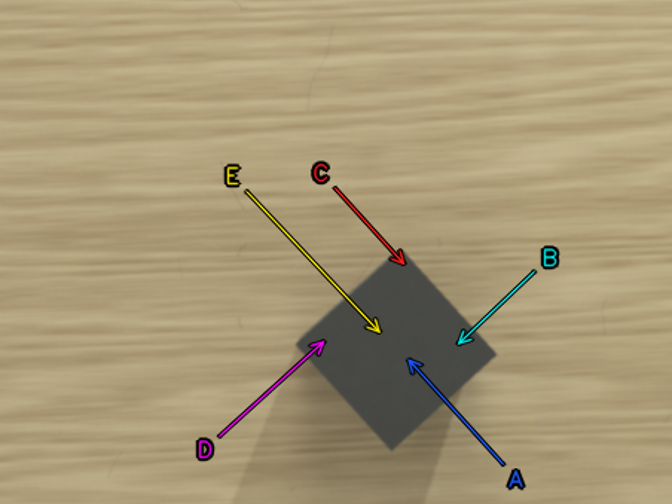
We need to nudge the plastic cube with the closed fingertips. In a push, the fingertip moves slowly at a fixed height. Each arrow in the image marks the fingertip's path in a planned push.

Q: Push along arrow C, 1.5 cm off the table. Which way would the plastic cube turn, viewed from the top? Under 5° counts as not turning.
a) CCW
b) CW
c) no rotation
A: b
